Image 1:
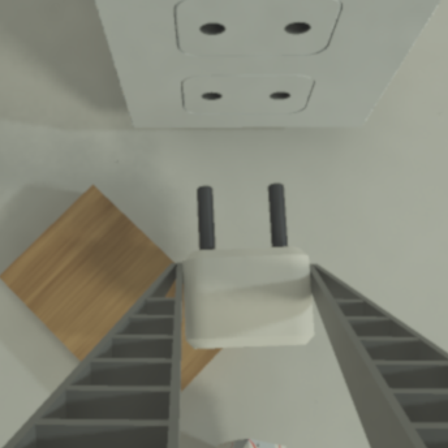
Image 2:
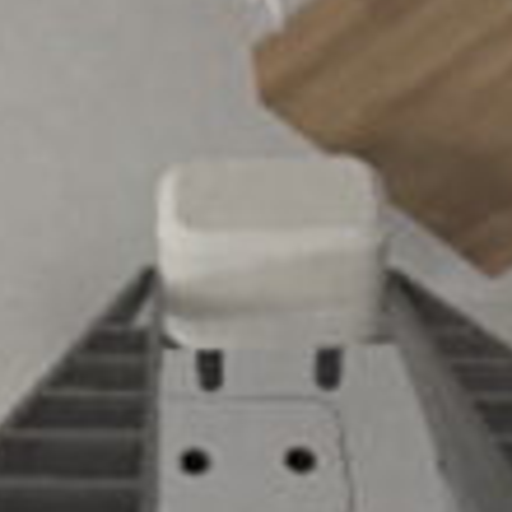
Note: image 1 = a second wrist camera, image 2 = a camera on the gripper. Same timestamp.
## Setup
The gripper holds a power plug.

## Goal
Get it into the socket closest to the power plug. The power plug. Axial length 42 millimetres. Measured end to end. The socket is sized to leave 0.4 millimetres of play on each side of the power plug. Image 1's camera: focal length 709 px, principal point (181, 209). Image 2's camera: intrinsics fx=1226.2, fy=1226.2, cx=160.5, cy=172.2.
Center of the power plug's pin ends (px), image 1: (240, 185)
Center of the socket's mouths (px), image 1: (245, 96)
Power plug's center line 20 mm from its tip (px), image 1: (244, 260)
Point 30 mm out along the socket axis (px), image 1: (247, 200)
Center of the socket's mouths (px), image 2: (247, 460)
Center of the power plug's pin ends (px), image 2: (268, 382)
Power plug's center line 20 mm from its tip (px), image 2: (270, 299)
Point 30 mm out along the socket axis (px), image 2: (256, 356)
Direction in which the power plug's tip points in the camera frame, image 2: [0.04, 0.75, 0.66]
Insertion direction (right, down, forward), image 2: [0.00, 0.73, 0.69]
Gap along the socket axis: 26.6 mm
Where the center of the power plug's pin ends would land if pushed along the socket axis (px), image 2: (259, 473)
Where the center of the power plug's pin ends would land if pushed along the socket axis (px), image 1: (239, 92)

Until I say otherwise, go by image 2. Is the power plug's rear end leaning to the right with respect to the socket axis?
No

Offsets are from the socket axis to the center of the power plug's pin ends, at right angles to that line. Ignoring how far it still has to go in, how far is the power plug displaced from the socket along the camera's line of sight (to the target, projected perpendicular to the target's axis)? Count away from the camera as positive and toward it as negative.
-2.4 mm

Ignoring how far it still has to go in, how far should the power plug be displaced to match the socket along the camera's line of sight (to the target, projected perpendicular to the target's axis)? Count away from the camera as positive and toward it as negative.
+2.4 mm

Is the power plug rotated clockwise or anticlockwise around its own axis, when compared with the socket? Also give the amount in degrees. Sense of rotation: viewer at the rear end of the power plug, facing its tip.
2° clockwise

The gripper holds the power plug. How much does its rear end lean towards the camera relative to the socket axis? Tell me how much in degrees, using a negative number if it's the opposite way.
-1

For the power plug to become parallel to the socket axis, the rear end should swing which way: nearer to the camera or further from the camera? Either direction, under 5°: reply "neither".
neither

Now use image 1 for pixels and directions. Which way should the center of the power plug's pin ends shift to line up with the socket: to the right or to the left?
Right

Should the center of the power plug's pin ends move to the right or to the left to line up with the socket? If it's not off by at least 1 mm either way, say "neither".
Right

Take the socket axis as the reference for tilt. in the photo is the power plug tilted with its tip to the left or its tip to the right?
left

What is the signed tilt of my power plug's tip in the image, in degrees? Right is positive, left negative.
-2°
